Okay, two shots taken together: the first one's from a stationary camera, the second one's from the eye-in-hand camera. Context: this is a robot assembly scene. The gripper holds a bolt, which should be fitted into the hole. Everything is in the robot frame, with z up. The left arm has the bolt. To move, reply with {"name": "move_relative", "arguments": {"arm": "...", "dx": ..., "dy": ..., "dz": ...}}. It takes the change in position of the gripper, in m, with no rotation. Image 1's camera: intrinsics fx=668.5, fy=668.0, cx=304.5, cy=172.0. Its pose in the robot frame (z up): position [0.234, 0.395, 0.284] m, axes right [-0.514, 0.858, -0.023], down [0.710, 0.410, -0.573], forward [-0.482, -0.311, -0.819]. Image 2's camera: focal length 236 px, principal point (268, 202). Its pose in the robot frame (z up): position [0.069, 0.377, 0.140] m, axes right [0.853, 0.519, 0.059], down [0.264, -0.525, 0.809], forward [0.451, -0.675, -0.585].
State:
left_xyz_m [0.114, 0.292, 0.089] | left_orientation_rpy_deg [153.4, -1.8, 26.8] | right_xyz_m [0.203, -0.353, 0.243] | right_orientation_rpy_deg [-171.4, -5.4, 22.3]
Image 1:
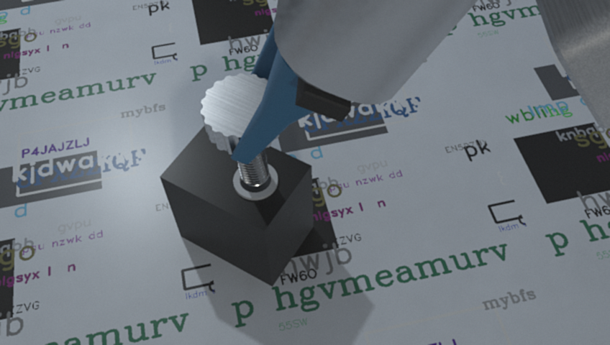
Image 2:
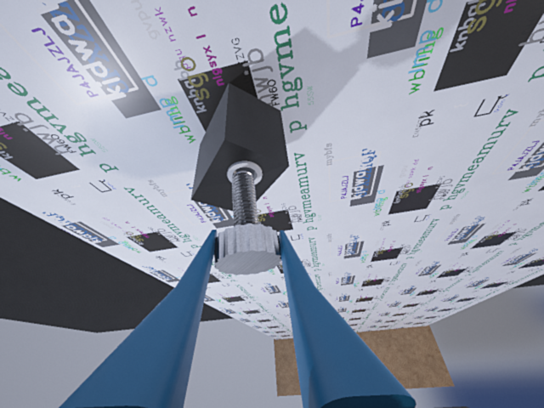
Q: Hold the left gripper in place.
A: {"name": "move_relative", "arguments": {"arm": "left", "dx": 0.000, "dy": 0.000, "dz": 0.000}}
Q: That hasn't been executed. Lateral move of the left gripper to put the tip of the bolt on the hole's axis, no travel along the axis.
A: {"name": "move_relative", "arguments": {"arm": "left", "dx": 0.001, "dy": 0.001, "dz": 0.000}}
